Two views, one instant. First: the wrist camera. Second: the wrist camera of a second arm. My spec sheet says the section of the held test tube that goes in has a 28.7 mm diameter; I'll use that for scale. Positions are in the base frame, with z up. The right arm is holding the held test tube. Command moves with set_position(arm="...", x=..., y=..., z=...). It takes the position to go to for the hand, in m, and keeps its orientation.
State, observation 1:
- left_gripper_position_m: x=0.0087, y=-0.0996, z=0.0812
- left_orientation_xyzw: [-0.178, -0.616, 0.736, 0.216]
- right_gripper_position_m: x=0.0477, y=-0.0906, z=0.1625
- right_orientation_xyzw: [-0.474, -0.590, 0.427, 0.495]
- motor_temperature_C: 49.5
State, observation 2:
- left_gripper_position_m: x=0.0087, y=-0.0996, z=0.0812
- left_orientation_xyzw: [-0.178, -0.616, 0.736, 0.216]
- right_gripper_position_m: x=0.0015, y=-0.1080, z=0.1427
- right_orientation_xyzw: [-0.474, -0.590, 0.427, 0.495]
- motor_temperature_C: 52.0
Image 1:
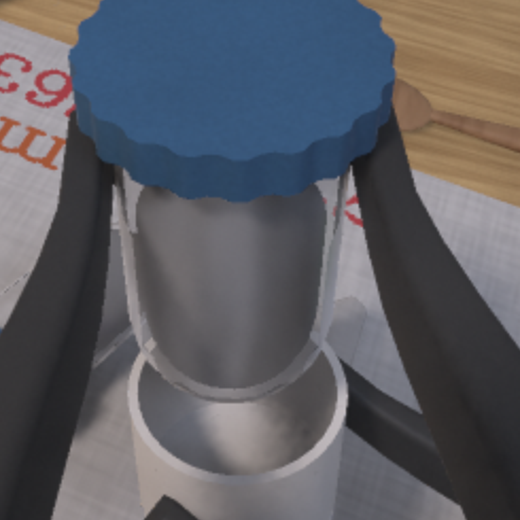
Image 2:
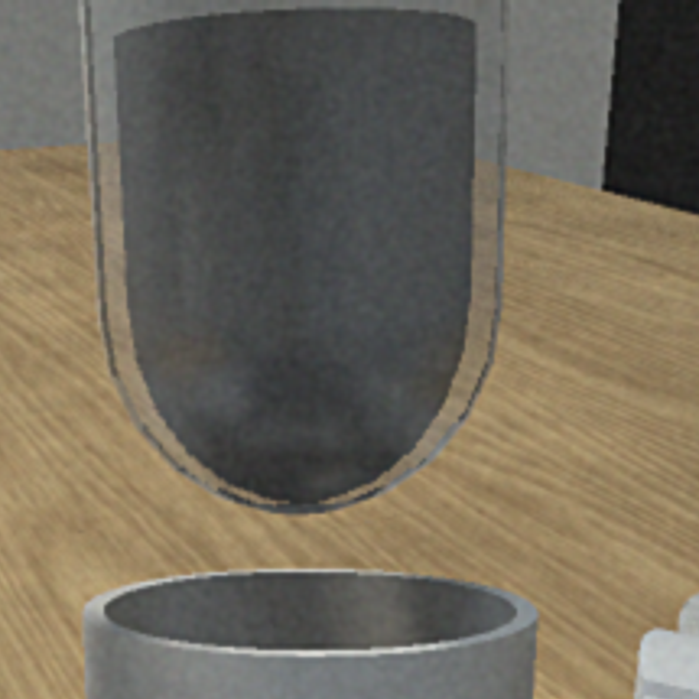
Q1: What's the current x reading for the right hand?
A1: 0.0015
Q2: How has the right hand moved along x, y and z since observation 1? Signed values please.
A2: x=-0.0462, y=-0.0174, z=-0.0198
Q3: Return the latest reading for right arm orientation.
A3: [-0.474, -0.590, 0.427, 0.495]
